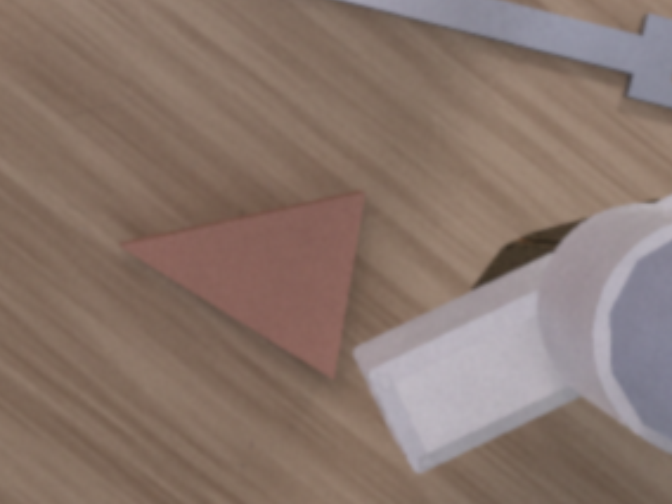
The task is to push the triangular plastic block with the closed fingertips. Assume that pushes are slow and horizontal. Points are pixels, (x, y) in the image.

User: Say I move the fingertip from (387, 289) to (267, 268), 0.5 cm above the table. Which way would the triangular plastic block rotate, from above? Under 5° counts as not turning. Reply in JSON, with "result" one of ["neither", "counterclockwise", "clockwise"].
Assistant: {"result": "neither"}

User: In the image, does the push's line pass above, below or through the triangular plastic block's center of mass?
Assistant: Through it

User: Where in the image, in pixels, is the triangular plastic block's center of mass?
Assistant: (271, 270)
